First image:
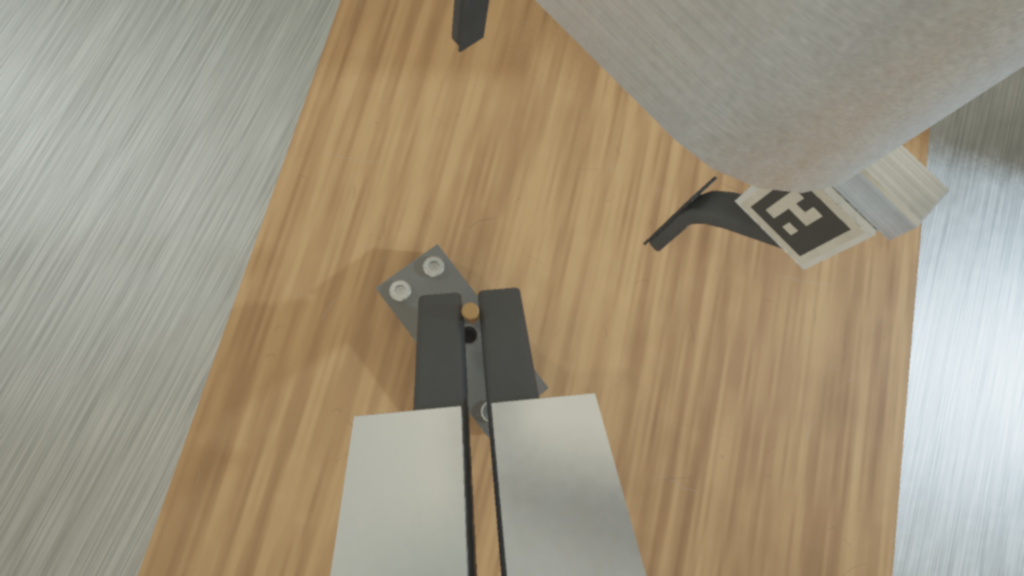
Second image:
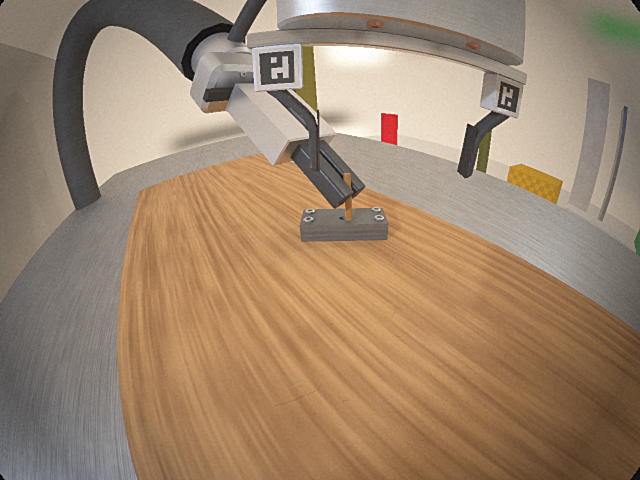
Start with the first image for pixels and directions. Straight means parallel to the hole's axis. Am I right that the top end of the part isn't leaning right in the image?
Yes
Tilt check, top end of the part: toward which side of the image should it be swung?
Right
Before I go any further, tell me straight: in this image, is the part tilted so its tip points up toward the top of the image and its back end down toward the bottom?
Yes
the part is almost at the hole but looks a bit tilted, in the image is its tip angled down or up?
its tip is angled up.
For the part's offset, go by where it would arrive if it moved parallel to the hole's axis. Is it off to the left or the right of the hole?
right
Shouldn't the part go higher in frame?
No
